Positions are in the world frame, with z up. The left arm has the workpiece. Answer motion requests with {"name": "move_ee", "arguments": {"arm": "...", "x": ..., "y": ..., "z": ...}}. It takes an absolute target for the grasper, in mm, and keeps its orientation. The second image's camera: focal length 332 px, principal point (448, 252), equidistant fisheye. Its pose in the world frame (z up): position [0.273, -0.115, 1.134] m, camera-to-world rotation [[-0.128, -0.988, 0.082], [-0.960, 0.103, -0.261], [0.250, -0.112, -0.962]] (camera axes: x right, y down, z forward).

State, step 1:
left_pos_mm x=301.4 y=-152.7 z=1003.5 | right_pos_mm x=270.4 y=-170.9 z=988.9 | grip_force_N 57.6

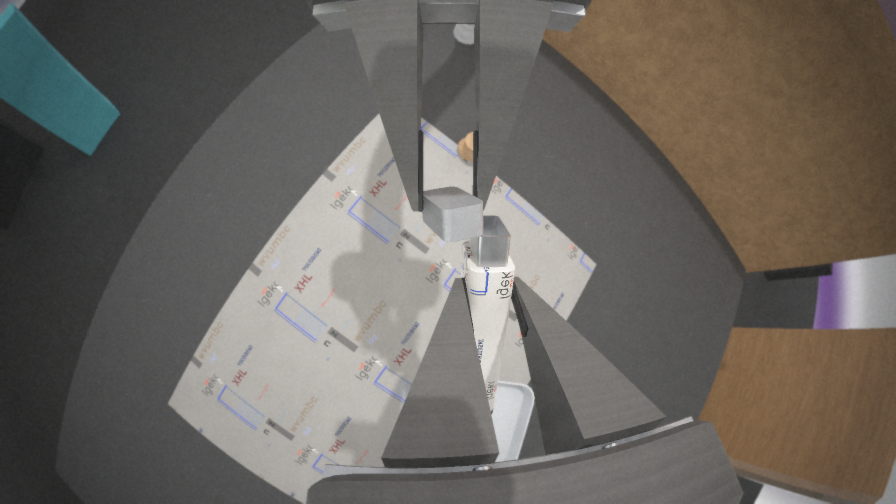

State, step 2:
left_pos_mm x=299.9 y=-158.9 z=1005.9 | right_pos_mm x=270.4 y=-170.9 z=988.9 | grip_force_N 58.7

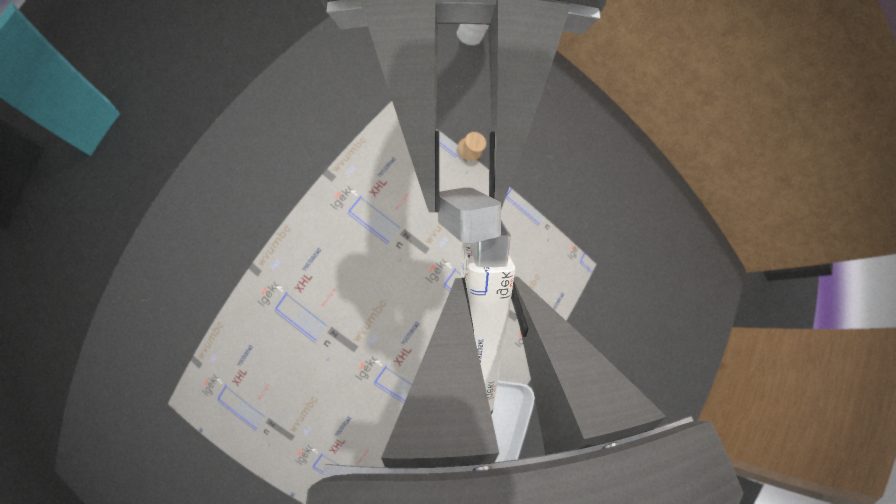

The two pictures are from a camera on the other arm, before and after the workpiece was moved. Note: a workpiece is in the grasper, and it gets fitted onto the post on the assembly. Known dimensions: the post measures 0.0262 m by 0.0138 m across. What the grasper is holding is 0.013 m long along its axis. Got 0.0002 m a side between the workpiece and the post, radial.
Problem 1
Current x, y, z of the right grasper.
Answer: x=270.4 y=-170.9 z=988.9

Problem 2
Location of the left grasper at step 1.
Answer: x=301.4 y=-152.7 z=1003.5

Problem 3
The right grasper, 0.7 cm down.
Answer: {"name": "move_ee", "arguments": {"arm": "right", "x": 270.4, "y": -170.9, "z": 981.9}}
